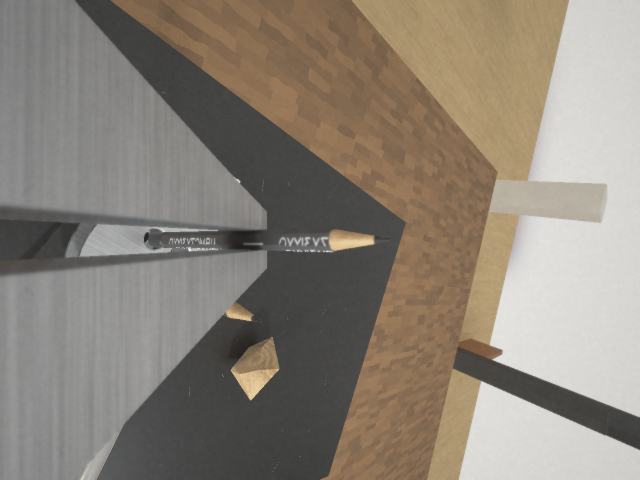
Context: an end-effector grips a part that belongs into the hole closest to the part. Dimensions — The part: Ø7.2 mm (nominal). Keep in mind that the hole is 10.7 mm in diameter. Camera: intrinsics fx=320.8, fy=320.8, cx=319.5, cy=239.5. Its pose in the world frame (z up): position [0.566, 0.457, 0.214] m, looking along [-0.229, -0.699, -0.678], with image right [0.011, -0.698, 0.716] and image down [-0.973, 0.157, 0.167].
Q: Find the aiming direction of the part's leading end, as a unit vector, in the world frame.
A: [-0.14, 0.16, -0.98]
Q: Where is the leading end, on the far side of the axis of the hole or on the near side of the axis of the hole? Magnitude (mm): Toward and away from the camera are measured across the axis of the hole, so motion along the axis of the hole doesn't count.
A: 4 mm to the near side
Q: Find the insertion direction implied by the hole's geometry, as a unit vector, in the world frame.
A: [-0.06, 0.06, -1.00]
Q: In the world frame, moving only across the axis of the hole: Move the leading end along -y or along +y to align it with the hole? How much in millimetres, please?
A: 4 mm -y
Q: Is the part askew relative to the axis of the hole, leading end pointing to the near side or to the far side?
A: near side
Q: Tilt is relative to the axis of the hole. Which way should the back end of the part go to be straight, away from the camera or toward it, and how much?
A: Toward the camera, 4 degrees.
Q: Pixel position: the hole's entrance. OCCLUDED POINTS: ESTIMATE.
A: (155, 239)
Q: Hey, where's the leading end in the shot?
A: (154, 239)
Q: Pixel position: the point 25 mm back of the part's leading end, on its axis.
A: (184, 239)
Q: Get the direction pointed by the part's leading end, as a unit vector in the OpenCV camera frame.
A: [-0.81, 0.00, 0.58]
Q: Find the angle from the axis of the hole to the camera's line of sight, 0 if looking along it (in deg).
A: 23
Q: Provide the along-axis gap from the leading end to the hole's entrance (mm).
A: 9
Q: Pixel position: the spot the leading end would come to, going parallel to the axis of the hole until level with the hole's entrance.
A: (147, 238)
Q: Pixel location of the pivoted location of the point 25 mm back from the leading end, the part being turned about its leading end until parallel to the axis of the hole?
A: (179, 245)
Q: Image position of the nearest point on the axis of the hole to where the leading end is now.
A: (163, 241)
